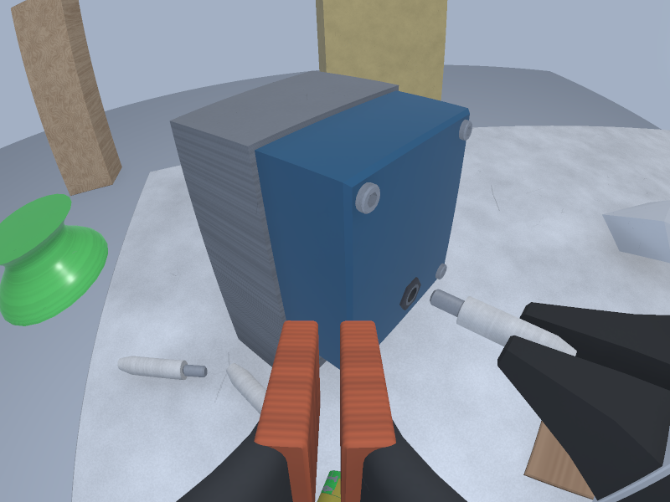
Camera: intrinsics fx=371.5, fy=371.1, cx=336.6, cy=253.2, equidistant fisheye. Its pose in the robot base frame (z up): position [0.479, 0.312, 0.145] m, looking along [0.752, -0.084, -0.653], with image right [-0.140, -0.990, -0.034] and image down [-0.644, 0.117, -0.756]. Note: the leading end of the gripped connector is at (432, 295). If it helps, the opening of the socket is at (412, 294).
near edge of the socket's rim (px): (410, 293)
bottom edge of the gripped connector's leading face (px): (430, 301)
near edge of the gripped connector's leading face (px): (431, 294)
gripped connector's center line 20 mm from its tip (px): (489, 322)
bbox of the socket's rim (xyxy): [407, 287, 416, 302]
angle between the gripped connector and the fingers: 6°
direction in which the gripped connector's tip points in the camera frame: [-0.76, -0.35, 0.55]
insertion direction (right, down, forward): [-0.76, -0.40, 0.51]
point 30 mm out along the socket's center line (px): (489, 335)
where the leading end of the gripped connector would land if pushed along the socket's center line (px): (408, 283)

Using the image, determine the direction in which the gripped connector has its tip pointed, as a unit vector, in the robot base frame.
[0.75, 0.66, -0.07]

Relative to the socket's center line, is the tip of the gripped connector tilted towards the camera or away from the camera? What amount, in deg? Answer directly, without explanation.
3° away

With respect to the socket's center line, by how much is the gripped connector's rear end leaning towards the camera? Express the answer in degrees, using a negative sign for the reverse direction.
3

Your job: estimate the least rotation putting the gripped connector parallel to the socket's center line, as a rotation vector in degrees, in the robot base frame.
[3, -3, 0]

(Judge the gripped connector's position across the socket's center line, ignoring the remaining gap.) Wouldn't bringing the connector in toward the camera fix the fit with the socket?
No

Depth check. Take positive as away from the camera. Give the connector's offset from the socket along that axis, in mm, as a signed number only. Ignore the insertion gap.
-9

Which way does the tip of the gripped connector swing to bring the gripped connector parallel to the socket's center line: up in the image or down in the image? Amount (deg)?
2° up

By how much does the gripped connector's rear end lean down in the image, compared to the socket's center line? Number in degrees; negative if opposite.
-2
